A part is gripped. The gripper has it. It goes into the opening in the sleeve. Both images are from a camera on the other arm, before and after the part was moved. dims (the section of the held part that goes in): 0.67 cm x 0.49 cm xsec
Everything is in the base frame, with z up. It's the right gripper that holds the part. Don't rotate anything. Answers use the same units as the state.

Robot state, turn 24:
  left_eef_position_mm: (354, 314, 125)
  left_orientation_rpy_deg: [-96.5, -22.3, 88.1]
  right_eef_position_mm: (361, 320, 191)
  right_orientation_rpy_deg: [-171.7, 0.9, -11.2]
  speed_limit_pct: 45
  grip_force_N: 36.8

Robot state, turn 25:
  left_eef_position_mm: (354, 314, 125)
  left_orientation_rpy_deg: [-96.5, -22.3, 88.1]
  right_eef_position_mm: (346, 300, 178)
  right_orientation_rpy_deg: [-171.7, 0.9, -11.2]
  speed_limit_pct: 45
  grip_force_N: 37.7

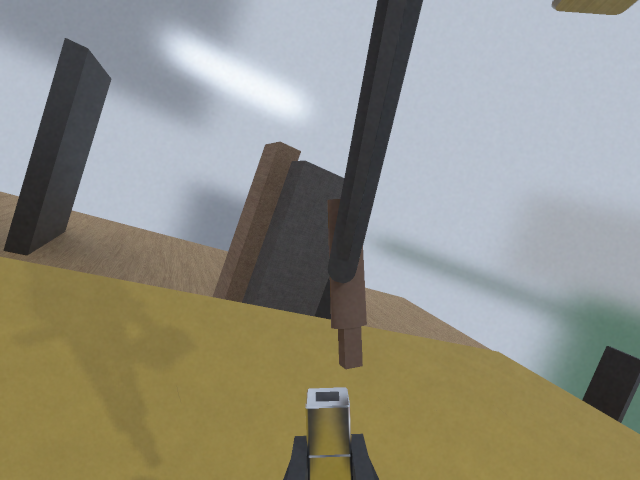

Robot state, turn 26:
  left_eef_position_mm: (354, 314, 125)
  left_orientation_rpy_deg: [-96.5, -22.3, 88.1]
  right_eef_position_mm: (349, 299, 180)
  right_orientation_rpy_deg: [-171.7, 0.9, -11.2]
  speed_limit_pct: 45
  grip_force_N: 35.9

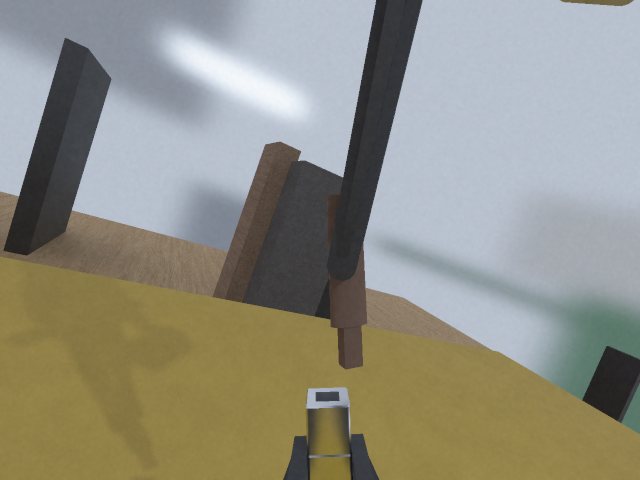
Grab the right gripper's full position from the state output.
(349, 299, 180)

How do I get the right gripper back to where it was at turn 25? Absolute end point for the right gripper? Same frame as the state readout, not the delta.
(346, 300, 178)

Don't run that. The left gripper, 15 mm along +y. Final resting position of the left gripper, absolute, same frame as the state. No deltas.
(354, 329, 125)

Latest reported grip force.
35.9 N
